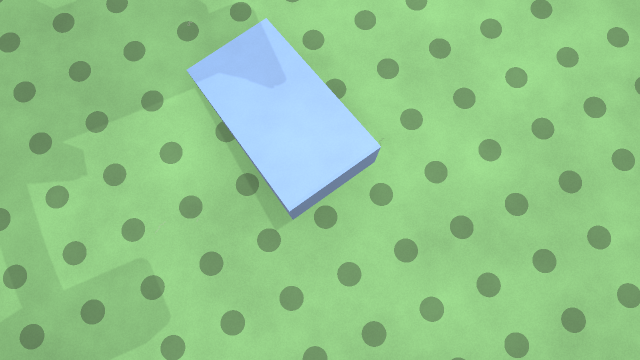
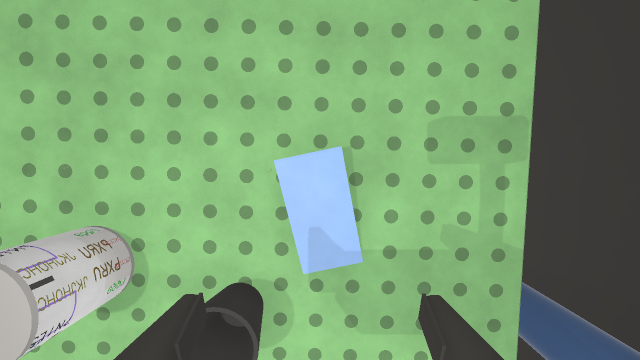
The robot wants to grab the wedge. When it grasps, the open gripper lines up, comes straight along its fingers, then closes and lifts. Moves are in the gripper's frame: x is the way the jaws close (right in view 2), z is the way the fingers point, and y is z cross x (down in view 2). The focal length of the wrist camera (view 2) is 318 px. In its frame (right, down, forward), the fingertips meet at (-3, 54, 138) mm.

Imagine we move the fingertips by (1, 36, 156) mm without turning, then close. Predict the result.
It's held firmly, and lifts cleanly.

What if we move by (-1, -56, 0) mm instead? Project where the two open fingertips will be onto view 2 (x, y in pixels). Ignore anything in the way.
(181, 188) and (436, 188)

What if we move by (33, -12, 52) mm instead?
(290, 219) and (454, 220)

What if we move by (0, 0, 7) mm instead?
(210, 292) and (415, 293)

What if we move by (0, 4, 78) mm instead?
(245, 220) and (385, 221)
